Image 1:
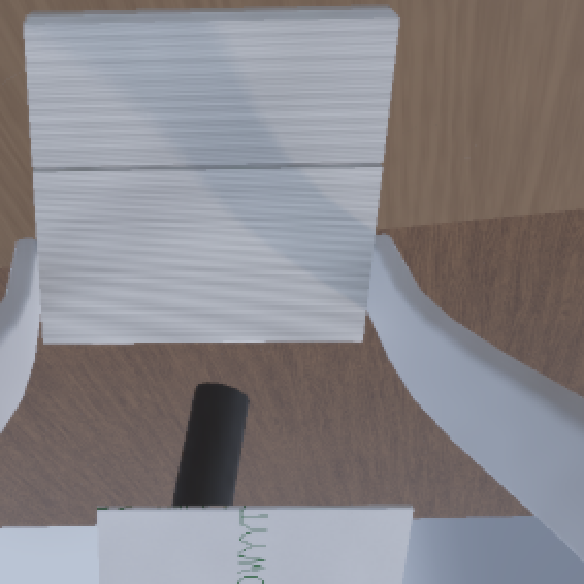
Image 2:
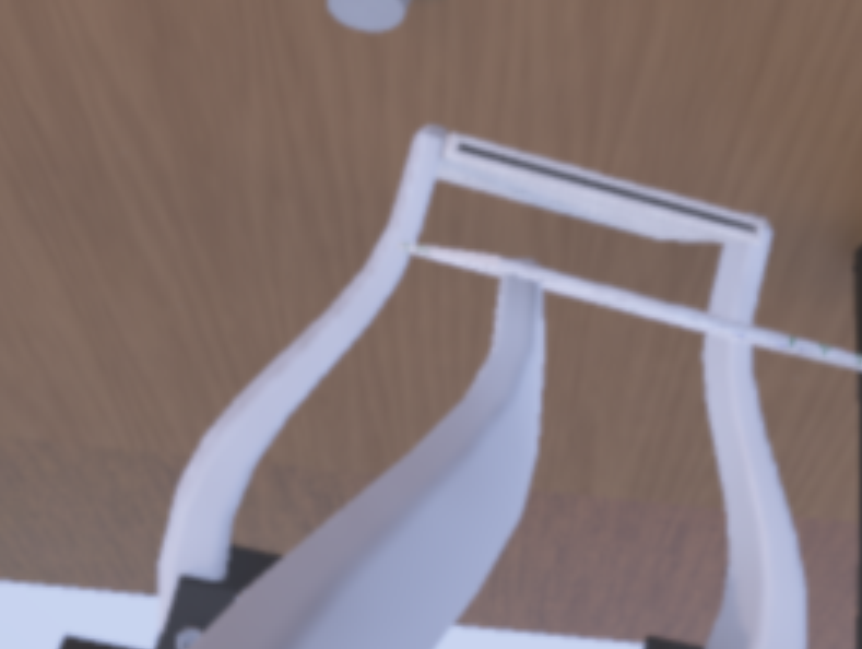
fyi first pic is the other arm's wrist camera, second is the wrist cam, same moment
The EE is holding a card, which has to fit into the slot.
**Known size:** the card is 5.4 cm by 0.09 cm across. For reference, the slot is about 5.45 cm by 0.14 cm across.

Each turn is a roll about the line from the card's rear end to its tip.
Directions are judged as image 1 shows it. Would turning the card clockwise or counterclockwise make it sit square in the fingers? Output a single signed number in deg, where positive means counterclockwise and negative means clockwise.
-16
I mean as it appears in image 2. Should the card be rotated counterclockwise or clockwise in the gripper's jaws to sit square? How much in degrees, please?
16° counterclockwise
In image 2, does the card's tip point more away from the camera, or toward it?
away
